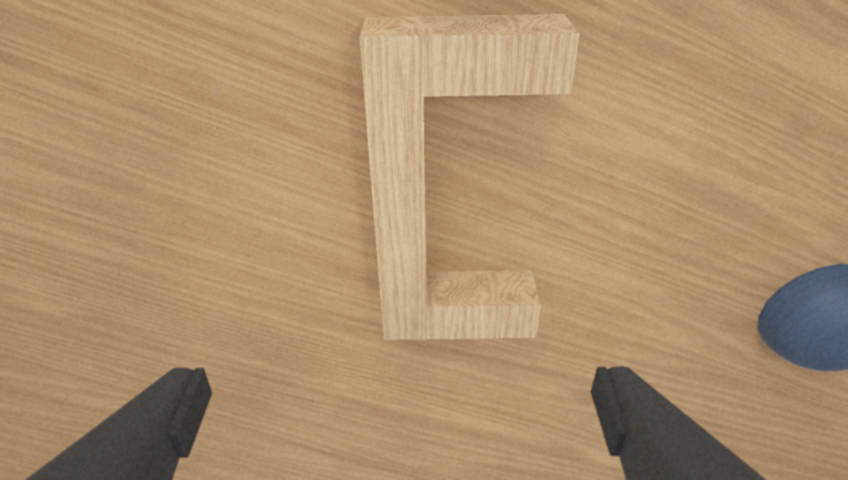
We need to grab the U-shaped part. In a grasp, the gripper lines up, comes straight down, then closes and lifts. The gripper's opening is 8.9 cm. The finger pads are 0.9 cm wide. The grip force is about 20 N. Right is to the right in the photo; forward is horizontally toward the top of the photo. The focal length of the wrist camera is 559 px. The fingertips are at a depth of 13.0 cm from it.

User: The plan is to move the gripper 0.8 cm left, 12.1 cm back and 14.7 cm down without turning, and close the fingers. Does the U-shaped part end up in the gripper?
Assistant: No
